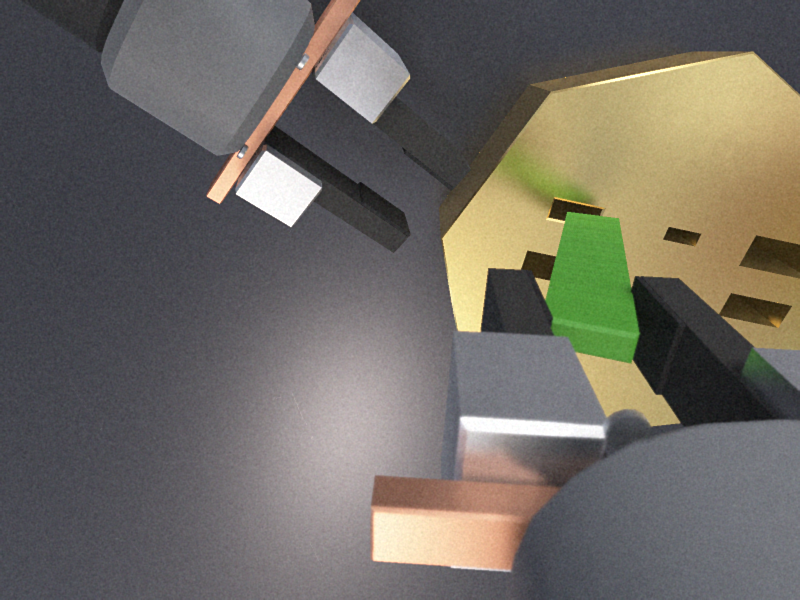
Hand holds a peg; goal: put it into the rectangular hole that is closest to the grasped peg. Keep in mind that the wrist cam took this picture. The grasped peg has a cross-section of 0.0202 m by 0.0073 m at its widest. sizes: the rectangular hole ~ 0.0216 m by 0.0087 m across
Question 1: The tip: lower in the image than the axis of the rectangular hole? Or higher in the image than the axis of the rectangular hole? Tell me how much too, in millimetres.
0.5 mm lower

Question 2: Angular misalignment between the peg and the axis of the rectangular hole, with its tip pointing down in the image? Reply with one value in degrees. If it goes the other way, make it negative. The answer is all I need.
+4

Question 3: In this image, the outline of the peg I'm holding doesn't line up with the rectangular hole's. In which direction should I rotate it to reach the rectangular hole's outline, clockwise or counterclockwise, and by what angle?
Clockwise, 9°.

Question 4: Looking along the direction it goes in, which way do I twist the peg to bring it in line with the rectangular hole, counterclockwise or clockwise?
Twist it 9° clockwise.

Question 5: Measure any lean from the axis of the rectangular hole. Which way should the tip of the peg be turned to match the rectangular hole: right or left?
Left

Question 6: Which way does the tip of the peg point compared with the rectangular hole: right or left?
Right

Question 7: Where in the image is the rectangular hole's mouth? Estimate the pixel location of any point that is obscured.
(575, 213)

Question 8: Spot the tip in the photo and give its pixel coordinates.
(591, 223)

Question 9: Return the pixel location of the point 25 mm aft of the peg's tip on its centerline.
(590, 238)

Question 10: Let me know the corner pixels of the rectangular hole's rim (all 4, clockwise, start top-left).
(555, 199), (603, 209), (595, 228), (548, 218)

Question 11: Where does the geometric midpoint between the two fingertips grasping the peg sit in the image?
(575, 304)

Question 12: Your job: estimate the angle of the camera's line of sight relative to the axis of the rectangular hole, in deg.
24

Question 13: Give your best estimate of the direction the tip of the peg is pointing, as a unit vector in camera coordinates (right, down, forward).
[0.35, -0.36, 0.87]

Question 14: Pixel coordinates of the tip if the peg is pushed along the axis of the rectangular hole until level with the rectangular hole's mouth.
(583, 215)
